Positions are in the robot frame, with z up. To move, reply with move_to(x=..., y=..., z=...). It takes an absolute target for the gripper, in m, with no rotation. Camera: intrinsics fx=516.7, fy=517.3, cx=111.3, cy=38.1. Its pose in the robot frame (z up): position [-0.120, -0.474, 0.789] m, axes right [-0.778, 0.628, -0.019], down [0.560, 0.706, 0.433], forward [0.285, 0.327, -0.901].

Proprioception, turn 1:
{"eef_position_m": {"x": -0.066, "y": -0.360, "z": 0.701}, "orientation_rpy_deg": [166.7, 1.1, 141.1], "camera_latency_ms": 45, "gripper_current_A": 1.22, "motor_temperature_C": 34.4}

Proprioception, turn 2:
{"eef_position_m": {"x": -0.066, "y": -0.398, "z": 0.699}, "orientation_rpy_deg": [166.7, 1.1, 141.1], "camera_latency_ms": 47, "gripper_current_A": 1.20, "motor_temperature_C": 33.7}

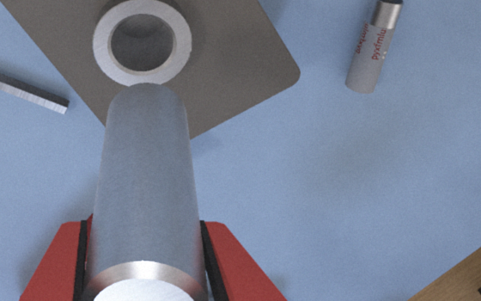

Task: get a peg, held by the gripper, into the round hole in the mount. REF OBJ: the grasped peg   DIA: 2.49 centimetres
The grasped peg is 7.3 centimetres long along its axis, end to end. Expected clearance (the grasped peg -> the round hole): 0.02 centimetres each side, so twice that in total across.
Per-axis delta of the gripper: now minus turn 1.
{"x": 0.000, "y": -0.038, "z": -0.002}

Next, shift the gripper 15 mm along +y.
move_to(x=-0.066, y=-0.383, z=0.699)

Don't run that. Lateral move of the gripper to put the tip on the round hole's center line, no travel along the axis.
move_to(x=-0.066, y=-0.398, z=0.699)
